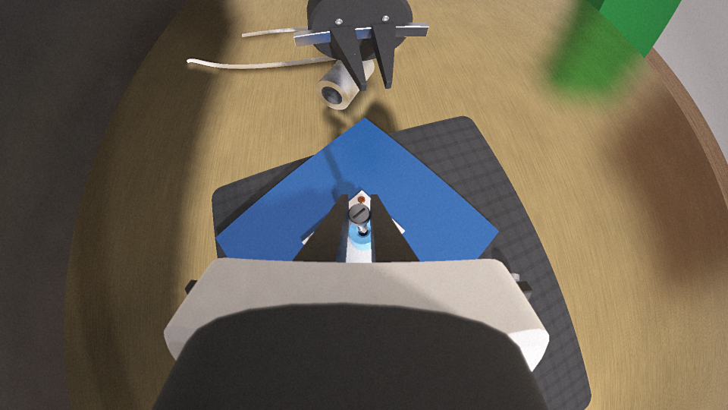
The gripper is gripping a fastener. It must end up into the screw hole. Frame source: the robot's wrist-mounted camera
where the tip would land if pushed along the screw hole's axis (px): (363, 230)
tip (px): (362, 228)

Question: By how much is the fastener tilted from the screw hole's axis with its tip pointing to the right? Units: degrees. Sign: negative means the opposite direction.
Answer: 2.6
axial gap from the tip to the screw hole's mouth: 4.6 mm
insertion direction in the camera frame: [0.03, 0.40, 0.92]
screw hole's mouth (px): (362, 230)
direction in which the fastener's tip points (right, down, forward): [0.07, 0.39, 0.92]
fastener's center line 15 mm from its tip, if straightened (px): (361, 219)
